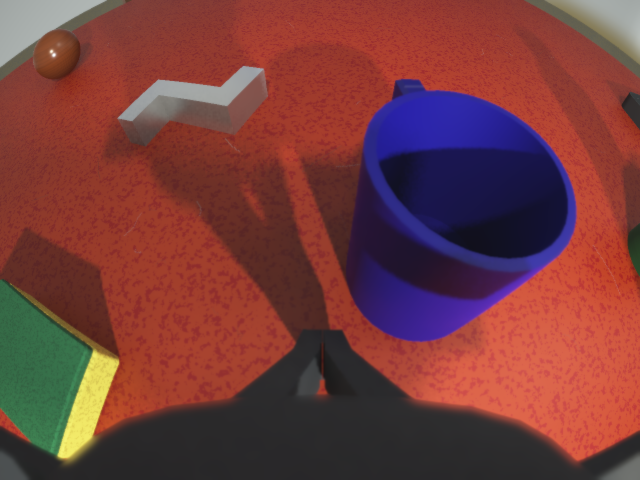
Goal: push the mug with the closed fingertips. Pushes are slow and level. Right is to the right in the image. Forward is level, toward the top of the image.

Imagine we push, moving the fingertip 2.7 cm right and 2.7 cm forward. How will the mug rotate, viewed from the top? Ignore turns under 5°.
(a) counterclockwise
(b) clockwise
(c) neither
c

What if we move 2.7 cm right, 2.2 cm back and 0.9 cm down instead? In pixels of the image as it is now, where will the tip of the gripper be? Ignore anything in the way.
(385, 397)

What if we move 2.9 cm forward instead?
(322, 281)
